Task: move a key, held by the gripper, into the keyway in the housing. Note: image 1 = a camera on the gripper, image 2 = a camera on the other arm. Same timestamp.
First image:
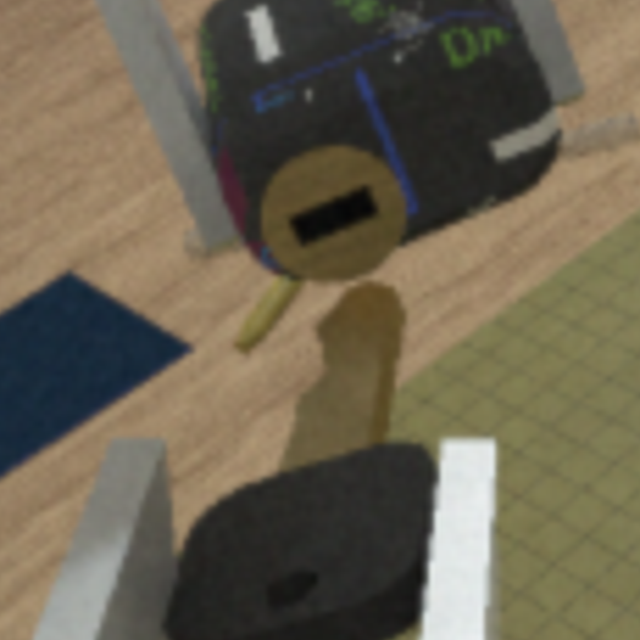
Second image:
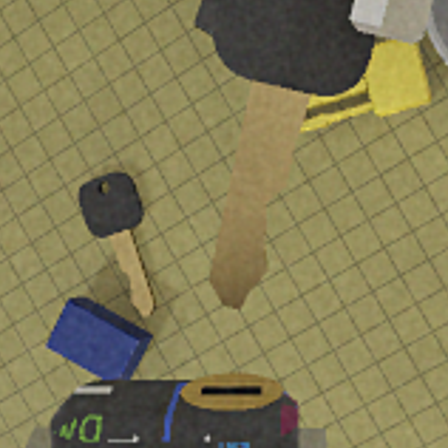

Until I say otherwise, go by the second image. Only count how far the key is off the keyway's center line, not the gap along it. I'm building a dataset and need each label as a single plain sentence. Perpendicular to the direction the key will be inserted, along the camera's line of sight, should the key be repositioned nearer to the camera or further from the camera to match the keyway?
It should be repositioned nearer to the camera.
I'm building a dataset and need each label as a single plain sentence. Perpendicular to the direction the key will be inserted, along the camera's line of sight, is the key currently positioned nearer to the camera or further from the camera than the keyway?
It is positioned further from the camera.
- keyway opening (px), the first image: [334, 216]
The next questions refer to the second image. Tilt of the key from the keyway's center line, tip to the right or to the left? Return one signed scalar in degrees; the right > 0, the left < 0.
-13
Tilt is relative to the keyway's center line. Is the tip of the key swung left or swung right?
It's swung left.
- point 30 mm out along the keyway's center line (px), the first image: [375, 351]
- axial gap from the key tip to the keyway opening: 11 mm
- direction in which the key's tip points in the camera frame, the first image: [0.02, -0.45, 0.89]
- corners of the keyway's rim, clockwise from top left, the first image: [286, 217], [367, 183], [380, 214], [300, 248]
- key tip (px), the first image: [363, 297]
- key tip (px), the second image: [232, 305]
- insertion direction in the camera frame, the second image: [0.01, 0.96, 0.28]
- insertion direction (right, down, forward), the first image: [-0.20, -0.37, 0.91]
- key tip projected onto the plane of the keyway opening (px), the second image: [234, 380]
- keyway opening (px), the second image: [231, 390]
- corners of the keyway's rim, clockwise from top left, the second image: [202, 386], [262, 386], [261, 395], [200, 395]
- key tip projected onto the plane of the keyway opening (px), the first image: [349, 252]
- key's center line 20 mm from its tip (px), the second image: [265, 159]
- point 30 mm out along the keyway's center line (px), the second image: [226, 164]
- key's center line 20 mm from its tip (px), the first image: [339, 416]
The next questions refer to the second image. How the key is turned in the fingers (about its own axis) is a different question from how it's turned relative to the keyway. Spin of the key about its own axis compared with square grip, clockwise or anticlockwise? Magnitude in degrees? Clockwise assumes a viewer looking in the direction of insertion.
20° anticlockwise
